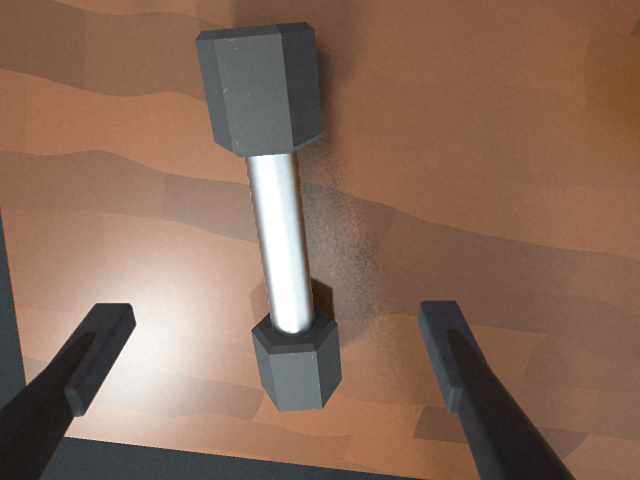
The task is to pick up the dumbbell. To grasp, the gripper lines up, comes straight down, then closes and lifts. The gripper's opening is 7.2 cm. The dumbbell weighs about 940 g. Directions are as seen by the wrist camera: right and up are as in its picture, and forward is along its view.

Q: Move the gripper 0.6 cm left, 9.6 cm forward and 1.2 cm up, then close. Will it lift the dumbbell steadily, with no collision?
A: No.

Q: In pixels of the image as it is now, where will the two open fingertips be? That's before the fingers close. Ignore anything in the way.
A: (208, 254) and (359, 253)

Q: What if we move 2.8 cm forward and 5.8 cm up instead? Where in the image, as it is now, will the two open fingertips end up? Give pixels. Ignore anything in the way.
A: (172, 116) and (398, 115)

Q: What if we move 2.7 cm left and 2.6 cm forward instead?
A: (84, 300) and (314, 298)

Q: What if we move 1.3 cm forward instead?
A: (154, 306) and (407, 304)

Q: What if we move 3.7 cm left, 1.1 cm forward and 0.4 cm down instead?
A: (18, 320) and (276, 318)

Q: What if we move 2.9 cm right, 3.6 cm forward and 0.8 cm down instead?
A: (267, 319) and (480, 317)

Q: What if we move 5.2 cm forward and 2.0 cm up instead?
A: (194, 236) and (386, 235)

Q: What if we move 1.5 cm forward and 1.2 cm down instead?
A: (157, 345) and (406, 343)
